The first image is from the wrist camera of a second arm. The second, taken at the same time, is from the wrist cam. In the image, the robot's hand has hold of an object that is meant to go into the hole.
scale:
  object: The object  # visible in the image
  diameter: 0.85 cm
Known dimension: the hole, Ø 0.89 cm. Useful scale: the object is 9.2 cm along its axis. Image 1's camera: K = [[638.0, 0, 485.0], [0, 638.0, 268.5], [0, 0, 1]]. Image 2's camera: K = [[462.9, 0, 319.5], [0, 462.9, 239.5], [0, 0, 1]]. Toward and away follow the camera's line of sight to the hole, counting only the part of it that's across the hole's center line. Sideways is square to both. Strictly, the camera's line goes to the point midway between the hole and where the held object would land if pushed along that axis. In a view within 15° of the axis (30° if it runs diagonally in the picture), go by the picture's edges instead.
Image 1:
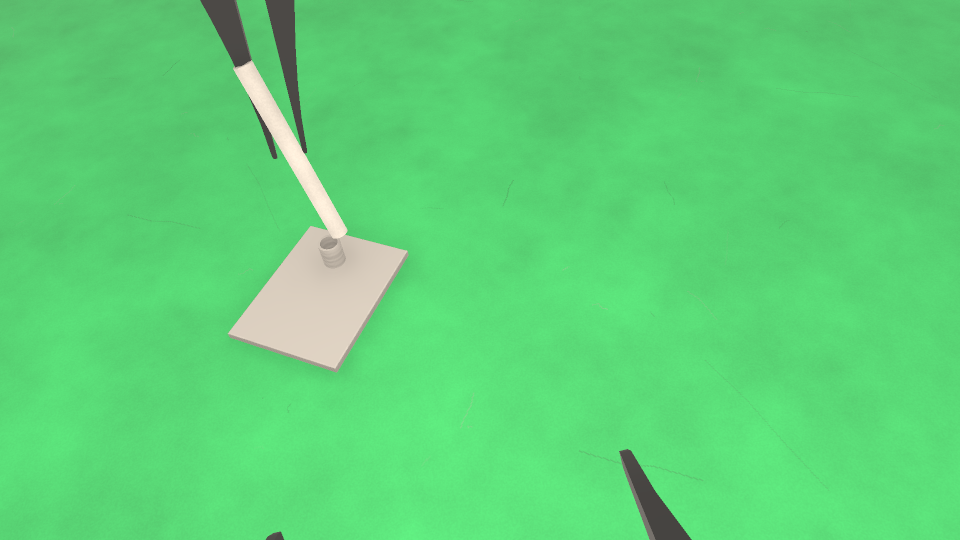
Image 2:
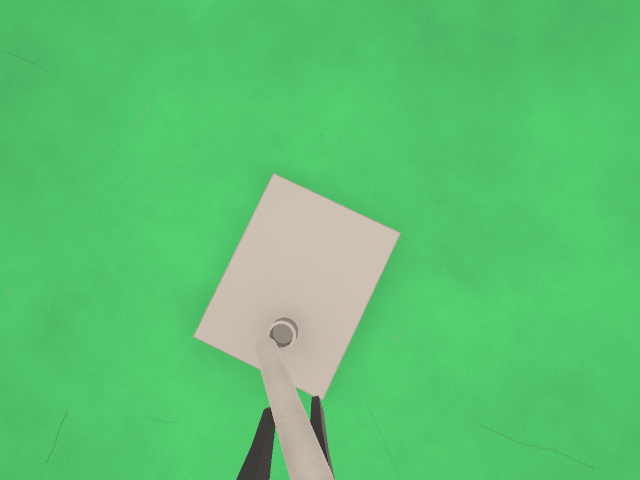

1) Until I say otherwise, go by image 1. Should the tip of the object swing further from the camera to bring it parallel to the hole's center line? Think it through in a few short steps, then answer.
If it were straight, the object would be seen about 46° from end-on
It's seen about 61° from end-on
Its tail end leans 61 - 46 = 15° further from the camera, so its tip points nearer to the camera
=> yes

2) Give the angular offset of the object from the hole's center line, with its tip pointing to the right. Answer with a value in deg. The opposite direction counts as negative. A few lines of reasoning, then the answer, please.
Tip at (339, 233)
50 mm back along its center line: (291, 148)
If it were straight, that would be at (313, 155)
The difference has a component of 19.8 px to the left
At about 2.27 px/mm, that's 19.8 / 2.27 = 8.7 mm
Its tail end leans asin(8.7 / 50) = 10° that way, so its tip points to the right
=> 10

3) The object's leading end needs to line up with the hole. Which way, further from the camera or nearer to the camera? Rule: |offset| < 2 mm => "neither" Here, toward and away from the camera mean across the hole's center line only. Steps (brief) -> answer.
Tip at (339, 233), hole at (328, 242)
Gap along the axis ≈ 1.4 mm
Pushed straight in, it lands at (340, 235)
Its miss has a component of 3.7 px further from the camera
Scale that way ≈ 1.39 px/mm
Offset = 3.7 / 1.39 = 2.7 mm
=> nearer

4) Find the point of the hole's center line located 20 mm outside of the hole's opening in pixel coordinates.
(318, 214)

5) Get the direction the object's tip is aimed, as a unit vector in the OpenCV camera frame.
[0.30, 0.74, 0.61]

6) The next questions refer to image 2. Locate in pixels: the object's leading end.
(266, 348)

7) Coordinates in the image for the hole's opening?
(281, 335)

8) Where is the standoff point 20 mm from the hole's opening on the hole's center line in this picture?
(275, 343)

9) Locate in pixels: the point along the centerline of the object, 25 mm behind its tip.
(275, 374)

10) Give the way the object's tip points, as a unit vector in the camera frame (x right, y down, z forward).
[-0.23, -0.11, 0.97]

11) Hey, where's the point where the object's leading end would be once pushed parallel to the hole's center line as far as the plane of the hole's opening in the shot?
(266, 347)

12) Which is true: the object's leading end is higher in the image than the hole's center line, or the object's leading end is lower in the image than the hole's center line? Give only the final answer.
lower

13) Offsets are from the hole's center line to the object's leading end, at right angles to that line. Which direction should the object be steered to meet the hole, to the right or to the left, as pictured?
It should be steered to the right.
